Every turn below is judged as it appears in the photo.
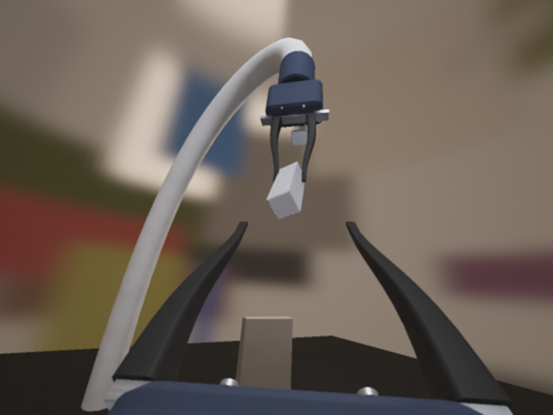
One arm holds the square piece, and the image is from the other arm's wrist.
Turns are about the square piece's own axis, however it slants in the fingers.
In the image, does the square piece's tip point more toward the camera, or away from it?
Toward

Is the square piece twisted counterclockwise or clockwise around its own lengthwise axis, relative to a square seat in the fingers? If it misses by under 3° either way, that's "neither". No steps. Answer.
Counterclockwise

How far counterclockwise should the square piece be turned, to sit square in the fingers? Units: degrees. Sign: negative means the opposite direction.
-22
